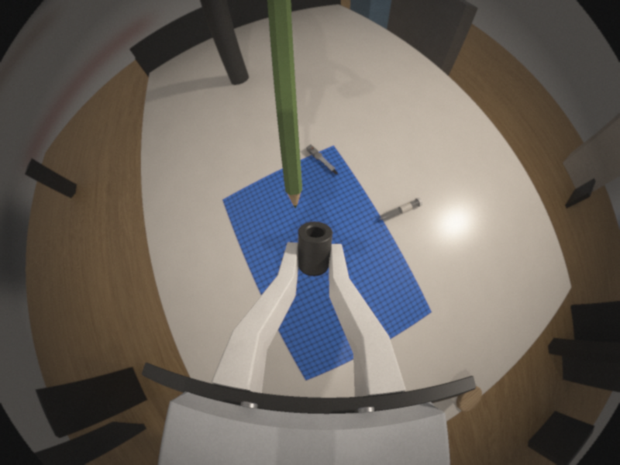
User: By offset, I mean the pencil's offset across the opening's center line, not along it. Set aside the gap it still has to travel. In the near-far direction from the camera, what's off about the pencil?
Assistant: It's too far from the camera.
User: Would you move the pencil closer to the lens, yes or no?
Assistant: Yes
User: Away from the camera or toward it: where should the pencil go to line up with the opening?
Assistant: Toward it
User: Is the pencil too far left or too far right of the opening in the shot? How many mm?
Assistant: Left, 9.7 mm
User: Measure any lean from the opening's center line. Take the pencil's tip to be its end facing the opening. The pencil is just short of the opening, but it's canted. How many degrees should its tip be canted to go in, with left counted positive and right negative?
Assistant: +4°
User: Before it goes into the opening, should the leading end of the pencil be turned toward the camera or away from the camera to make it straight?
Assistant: toward
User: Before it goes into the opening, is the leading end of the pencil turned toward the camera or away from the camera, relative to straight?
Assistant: away
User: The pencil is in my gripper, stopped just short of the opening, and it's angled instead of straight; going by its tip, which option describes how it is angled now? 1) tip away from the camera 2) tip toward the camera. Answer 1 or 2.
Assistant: 1
